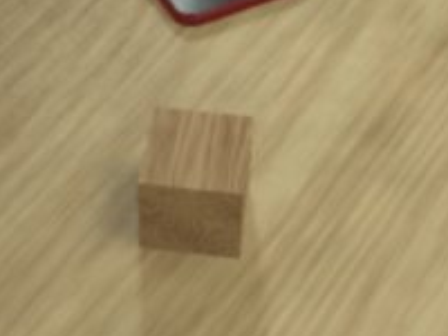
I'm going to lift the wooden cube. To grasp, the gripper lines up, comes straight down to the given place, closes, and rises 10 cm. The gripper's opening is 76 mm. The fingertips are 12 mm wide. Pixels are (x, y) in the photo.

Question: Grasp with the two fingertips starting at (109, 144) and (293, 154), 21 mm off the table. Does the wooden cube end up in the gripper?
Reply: Yes.
